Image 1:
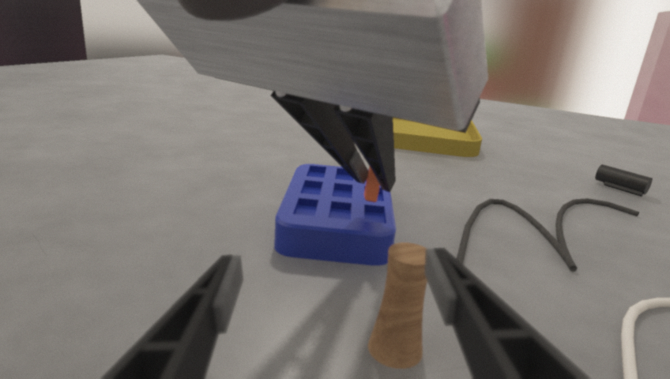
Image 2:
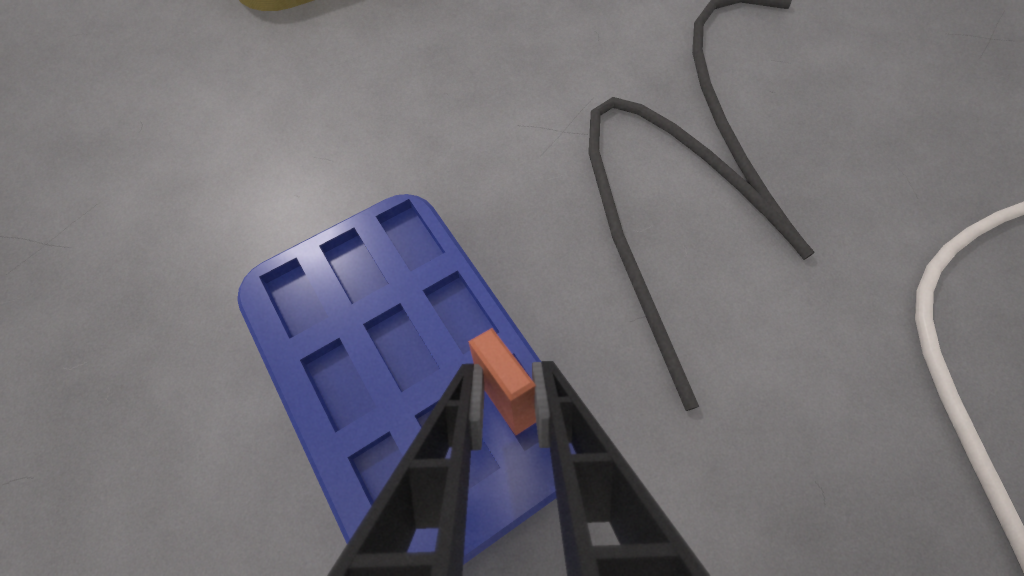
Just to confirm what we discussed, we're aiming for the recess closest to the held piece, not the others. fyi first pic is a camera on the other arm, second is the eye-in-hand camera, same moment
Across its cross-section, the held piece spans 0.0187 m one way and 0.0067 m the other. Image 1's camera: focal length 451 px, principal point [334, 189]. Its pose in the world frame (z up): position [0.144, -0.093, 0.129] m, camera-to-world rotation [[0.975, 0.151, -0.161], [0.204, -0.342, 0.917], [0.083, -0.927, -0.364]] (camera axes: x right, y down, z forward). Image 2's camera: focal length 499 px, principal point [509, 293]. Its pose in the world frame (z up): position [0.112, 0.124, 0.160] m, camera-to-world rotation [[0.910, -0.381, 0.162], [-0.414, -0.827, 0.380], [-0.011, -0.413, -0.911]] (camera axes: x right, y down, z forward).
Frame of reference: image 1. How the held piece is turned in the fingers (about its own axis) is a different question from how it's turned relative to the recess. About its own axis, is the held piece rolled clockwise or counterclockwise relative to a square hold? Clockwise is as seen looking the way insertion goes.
Counterclockwise
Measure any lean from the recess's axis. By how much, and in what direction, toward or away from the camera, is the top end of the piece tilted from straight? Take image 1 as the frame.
13° away from the camera
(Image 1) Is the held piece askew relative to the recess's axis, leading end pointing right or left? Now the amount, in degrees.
Left, 4°
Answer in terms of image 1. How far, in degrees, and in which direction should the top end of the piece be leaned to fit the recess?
4° to the left
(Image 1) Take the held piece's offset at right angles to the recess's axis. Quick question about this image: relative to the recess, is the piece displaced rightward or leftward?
It's displaced leftward.
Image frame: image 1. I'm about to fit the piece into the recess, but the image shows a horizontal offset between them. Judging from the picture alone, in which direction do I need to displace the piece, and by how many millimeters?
Right, 4 mm.
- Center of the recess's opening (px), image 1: [374, 213]
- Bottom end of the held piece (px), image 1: [369, 199]
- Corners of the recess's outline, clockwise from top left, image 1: [364, 204], [384, 206], [386, 223], [364, 221]
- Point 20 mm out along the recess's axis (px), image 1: [378, 181]
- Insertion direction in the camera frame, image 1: [-0.08, 0.93, 0.36]
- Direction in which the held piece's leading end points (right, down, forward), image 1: [-0.17, 0.97, 0.15]
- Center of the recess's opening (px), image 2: [519, 400]
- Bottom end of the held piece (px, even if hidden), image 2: [506, 401]
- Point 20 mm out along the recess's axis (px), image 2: [519, 382]
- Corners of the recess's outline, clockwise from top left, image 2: [476, 376], [514, 353], [563, 425], [524, 451]
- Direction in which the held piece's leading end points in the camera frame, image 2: [0.06, 0.61, 0.79]
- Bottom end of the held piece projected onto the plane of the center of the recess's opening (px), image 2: [507, 408]
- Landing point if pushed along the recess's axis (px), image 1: [368, 212]
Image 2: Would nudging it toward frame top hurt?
No
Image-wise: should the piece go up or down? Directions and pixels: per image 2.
Up
